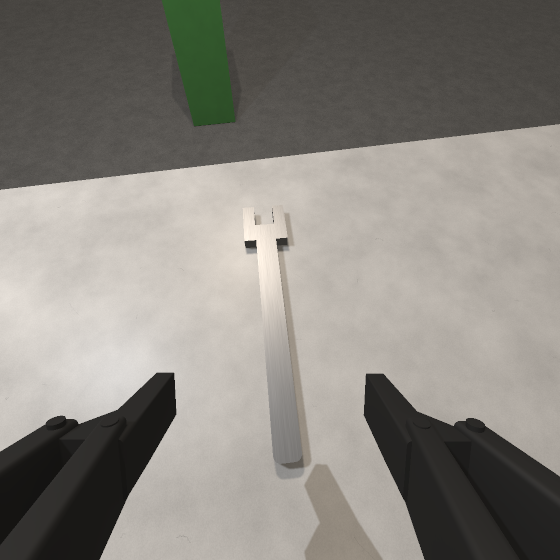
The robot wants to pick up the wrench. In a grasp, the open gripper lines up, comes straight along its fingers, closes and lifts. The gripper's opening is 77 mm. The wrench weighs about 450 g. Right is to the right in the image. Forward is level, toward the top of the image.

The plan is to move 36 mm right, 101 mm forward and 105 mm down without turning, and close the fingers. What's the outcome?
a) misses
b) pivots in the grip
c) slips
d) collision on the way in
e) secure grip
d

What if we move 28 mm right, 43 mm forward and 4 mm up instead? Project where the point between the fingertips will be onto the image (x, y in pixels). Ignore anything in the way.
[331, 296]

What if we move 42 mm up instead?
[266, 366]
